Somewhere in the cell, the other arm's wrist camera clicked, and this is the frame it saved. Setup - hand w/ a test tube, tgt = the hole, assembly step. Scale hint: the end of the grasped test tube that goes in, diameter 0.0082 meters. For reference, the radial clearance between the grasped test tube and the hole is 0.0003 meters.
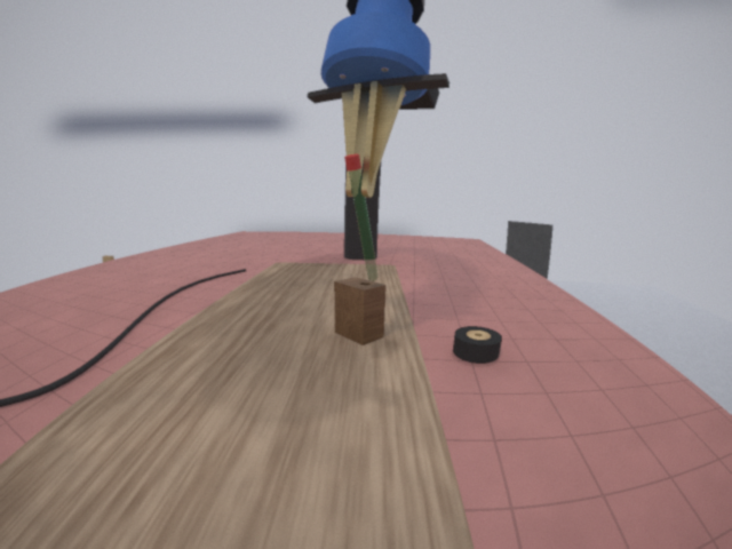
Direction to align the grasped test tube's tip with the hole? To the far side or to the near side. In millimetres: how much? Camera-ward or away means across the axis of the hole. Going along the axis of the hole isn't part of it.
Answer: Hard to tell from this view: somewhere between 3 mm to the near side and 14 mm to the far side. A closer look or another angle would help.

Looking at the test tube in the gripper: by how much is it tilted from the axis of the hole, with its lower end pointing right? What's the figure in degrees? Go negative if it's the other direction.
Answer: 10

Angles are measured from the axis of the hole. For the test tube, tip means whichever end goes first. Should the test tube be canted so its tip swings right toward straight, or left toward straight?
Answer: Left

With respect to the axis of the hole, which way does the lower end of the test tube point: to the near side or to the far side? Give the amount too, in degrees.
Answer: 19° to the far side

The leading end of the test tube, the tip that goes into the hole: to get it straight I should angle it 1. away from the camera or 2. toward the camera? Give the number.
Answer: 2

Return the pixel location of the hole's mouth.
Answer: (365, 283)

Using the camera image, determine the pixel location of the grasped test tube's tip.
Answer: (373, 280)

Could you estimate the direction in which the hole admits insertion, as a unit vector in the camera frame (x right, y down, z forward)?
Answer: [-0.02, 0.98, 0.22]

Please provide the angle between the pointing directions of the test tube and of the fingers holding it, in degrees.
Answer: 34

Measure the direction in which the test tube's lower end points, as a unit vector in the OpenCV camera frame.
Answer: [0.16, 0.85, 0.51]

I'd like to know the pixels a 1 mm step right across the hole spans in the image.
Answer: 1.2

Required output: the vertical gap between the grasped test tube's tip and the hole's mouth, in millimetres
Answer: 5

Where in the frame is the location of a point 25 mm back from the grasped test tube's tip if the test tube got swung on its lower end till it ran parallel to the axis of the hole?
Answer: (374, 249)

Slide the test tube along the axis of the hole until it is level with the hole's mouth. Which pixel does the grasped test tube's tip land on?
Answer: (373, 286)

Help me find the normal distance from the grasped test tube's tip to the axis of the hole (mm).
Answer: 10
